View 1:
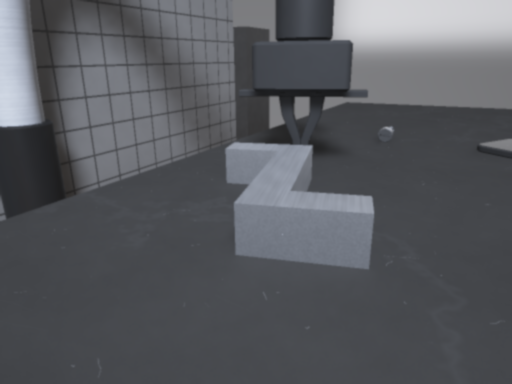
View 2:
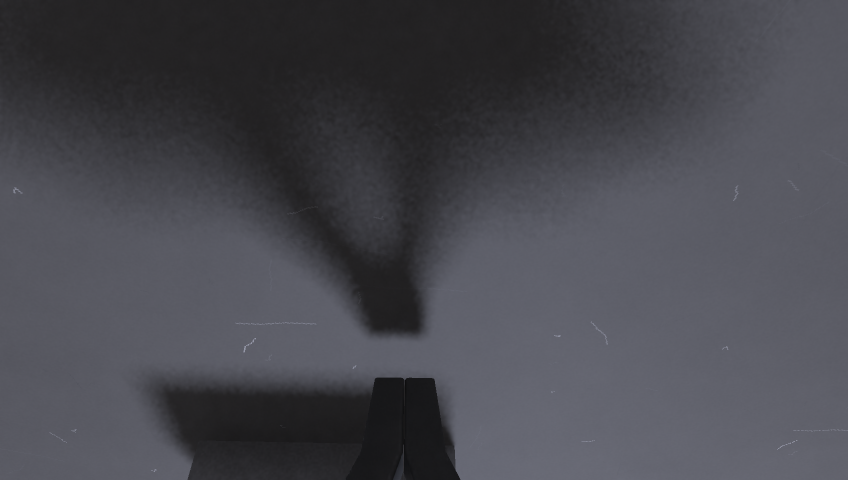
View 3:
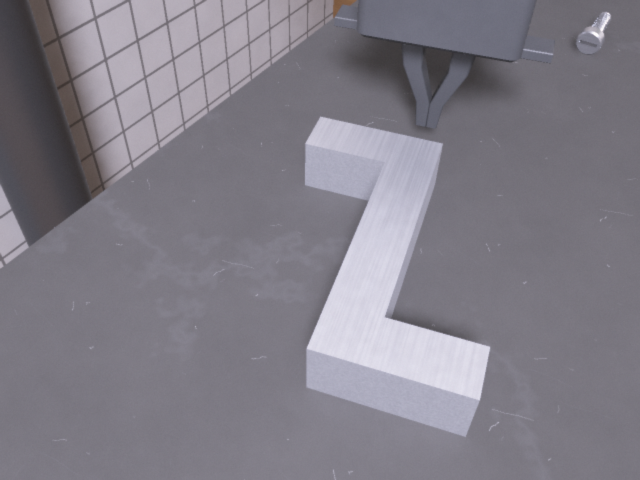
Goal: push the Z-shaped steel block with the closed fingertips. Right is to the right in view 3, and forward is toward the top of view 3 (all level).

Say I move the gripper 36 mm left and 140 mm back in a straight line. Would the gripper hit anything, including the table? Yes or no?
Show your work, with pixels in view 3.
Path of the gripper's tip: [427, 121] to [386, 292]
Height above the table: 12 mm to 12 mm
After 40 mm, a finger hits the Z-shaped steel block at [406, 138].
Answer: Yes
